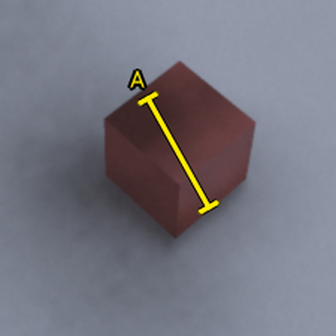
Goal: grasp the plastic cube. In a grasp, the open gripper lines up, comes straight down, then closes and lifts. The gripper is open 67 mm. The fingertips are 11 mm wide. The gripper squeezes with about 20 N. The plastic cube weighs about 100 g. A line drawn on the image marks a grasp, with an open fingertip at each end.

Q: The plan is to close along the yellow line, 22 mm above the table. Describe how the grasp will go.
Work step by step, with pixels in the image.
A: Open fingertips: (147, 98) and (208, 207)
Way in: clear.
The fingers overlap it by 27 mm from their tips.
Width at the pads: 54 mm
Once gripped, the pads press on it about 20° from head-on.
Weight: about 100 g
Center of mass: (177, 149), 1 mm horizontally from the middle of where it's gripped
The pads can hold that.
Answer: It's held firmly, and lifts cleanly.
